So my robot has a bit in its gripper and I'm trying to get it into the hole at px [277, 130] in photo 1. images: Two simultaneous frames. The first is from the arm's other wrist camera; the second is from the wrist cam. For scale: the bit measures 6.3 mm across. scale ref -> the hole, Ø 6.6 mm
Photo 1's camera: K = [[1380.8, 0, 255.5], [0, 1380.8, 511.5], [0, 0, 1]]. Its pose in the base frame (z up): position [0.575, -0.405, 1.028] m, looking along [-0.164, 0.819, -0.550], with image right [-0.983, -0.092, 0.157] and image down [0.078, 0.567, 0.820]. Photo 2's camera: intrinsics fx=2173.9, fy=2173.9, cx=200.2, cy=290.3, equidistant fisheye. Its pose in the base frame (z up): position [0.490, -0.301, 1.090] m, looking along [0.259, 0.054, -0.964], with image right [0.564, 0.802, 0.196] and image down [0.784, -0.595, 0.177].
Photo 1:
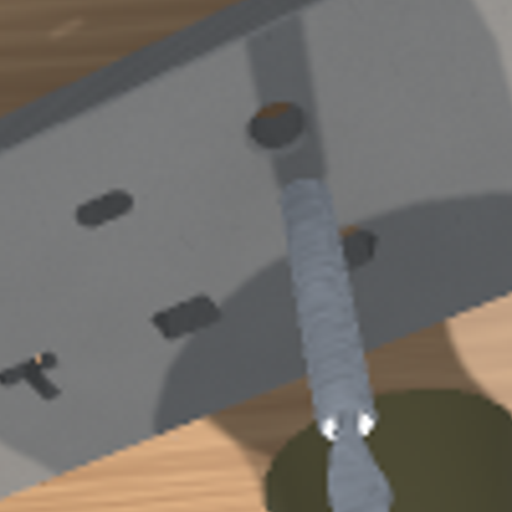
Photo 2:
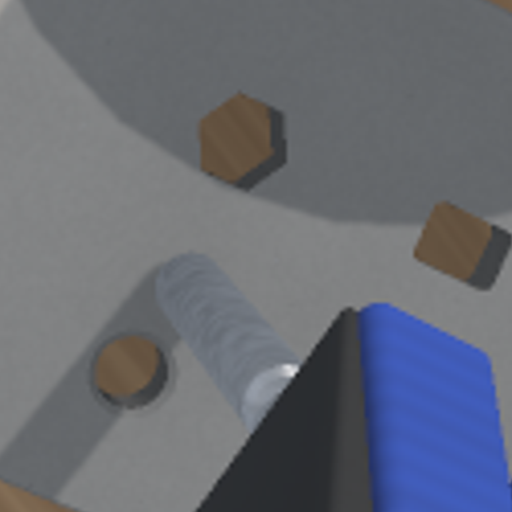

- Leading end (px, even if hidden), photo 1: (305, 195)
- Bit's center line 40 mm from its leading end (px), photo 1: (352, 452)
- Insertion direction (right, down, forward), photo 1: [-0.16, -0.82, 0.55]
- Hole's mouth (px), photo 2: (133, 374)
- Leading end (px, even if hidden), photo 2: (188, 285)
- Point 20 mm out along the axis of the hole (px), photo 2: (174, 428)
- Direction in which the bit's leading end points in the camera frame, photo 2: [-0.20, -0.25, 0.95]
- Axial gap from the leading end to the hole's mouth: 2 mm
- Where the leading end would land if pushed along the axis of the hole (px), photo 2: (184, 282)
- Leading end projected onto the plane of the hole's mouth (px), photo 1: (302, 185)
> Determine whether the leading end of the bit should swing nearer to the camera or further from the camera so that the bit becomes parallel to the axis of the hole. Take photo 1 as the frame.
Nearer
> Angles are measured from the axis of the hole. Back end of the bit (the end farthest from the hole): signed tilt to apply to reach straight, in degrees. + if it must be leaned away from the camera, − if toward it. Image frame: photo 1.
3°
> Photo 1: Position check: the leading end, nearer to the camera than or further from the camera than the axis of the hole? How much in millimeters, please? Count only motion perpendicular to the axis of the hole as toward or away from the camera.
Further, 9 mm
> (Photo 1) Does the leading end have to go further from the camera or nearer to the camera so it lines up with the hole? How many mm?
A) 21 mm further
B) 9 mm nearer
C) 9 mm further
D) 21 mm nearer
B
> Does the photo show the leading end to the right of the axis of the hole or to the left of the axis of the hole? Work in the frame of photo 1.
Right
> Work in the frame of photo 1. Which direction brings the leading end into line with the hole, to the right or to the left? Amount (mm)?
Left, 1 mm
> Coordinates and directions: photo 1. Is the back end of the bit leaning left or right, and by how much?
Left, 3°
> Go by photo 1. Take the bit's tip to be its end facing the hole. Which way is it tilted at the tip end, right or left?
right
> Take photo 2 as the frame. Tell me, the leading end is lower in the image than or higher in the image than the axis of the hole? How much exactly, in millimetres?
Higher, 8 mm
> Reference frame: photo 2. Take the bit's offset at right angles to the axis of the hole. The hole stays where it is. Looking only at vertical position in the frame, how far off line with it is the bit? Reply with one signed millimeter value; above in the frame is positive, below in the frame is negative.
+8 mm
